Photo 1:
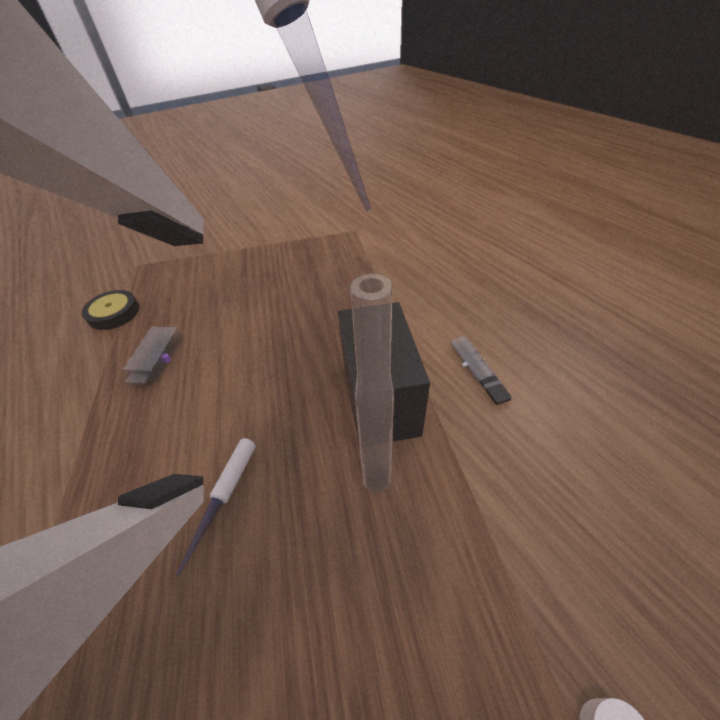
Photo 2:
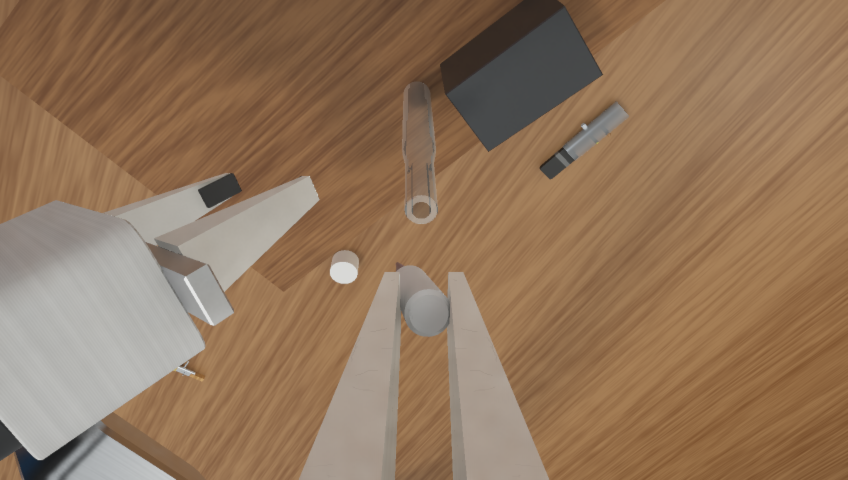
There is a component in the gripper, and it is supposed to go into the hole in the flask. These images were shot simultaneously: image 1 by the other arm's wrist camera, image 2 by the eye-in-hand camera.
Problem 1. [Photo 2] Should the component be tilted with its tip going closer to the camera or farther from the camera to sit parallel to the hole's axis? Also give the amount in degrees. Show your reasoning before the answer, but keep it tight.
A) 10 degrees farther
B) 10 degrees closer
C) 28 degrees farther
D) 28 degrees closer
If it were straight, the component would be seen about 37° from end-on
It's seen about 9° from end-on
Its tail end leans 37 - 9 = 28° closer to the camera, so its tip points farther from the camera
Final answer: D

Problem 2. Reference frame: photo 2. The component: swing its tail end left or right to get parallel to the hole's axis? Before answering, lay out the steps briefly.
Tip at x=397, y=264
50 mm back along its center line: x=414, y=290
If it were straight, that would be at x=394, y=371
The difference has a component of 20.3 px right
At about 3.71 px/mm, that's 20.3 / 3.71 = 5.5 mm
Its tail end leans asin(5.5 / 50) = 6° that way, so its tip points left
Final answer: Left

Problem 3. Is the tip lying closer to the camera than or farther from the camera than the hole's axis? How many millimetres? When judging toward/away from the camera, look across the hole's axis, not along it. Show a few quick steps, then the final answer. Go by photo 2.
Photo 2: tip at x=397, y=264, hole at x=421, y=210
Photo 1: tip at x=368, y=209, hole at x=371, y=285
Let g be the gap along the axis, d the offset away from photo 2's camera, and s the offset to the right in photo 2
s ≈ -9.0 mm
In photo 2 it looks 18.7 mm out along the axis: 0.51 g + 0.86 d + 0.04 s = 18.7
In photo 1 it looks 17.8 mm out along the axis: 0.8 g - 0.28 d + 0.53 s = 17.8
Solving: g = 29.8 mm, d = 4.5 mm
Final answer: 4.5 mm farther
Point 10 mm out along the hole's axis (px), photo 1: x=370, y=257
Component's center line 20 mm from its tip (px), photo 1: x=332, y=119
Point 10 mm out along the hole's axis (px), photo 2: x=421, y=223
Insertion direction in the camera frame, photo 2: [-0.02, -0.56, 0.83]
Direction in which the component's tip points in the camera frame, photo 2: [-0.14, -0.09, 0.99]
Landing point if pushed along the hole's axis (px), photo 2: x=398, y=220
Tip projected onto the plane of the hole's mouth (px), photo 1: x=371, y=306
